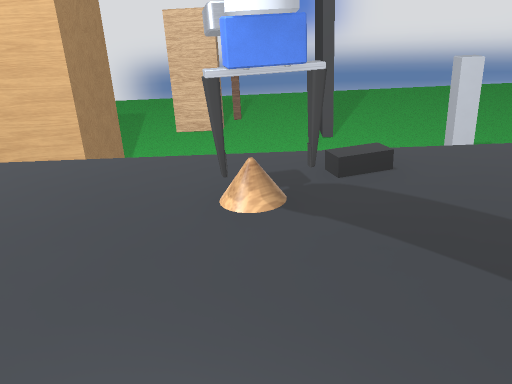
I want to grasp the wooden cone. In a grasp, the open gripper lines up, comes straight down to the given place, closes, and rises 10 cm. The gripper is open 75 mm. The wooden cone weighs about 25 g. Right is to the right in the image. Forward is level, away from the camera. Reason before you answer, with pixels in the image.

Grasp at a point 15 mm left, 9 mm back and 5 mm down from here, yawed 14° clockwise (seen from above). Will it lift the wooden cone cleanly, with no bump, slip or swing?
Open fingertips: [210, 182] and [295, 179]
Their height above the table: 21 mm
Way in: clear.
The fingers overlap it by 15 mm from their tips.
They meet a corner or a slope.
That's too steep for friction to hold.
Answer: No.
